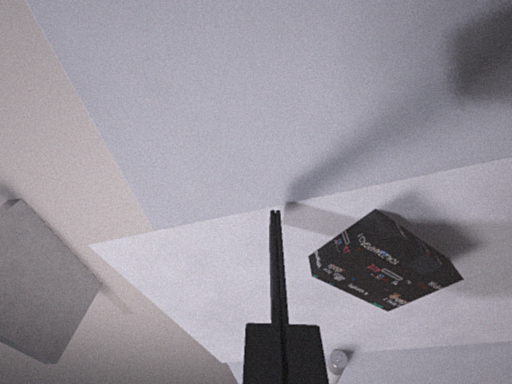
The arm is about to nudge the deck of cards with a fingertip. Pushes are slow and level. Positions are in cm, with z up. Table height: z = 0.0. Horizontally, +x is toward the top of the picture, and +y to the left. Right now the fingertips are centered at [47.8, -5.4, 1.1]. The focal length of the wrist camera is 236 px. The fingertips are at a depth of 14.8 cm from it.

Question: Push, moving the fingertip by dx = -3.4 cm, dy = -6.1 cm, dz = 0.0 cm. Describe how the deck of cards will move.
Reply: It slides along with almost no turn.

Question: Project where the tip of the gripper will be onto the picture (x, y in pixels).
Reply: [357, 256]
